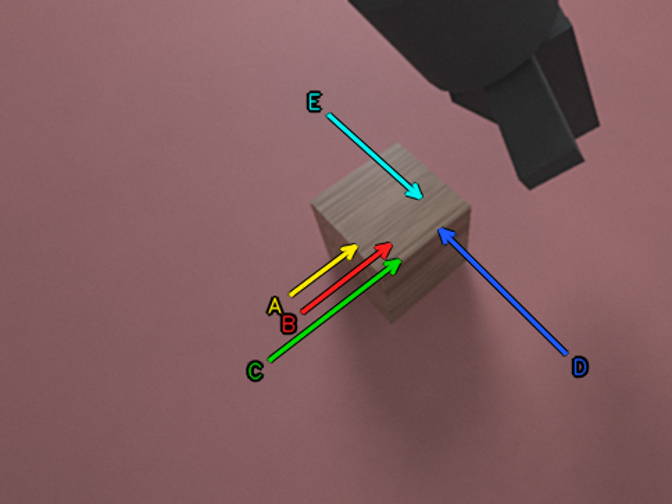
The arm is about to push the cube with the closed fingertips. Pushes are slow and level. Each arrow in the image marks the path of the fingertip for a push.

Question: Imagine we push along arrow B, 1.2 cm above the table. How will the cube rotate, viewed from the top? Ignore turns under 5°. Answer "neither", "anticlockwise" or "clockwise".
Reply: neither
